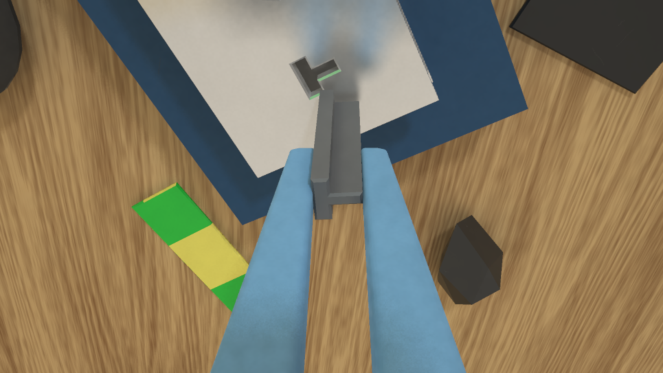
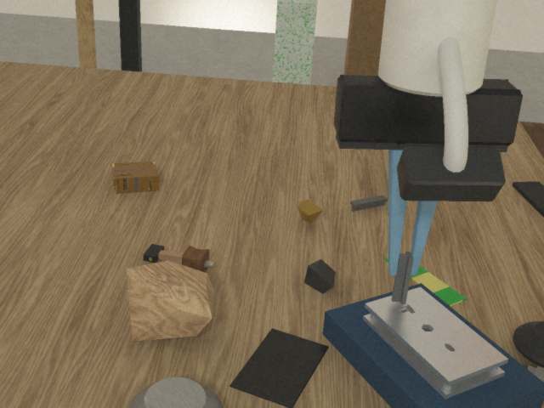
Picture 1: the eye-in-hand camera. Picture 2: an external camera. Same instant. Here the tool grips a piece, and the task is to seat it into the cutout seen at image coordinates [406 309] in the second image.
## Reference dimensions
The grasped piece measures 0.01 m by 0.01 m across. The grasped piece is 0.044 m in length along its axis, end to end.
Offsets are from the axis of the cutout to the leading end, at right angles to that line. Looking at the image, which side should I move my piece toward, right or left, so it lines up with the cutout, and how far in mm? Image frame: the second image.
Right, 7.9 mm
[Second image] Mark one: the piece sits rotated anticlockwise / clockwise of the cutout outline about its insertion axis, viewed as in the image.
clockwise
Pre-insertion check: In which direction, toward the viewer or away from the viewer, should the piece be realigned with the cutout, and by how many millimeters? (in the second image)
Toward the viewer, 6.1 mm
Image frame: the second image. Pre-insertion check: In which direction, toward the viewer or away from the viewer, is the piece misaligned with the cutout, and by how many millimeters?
Away from the viewer, 6.1 mm
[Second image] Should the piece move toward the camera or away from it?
toward
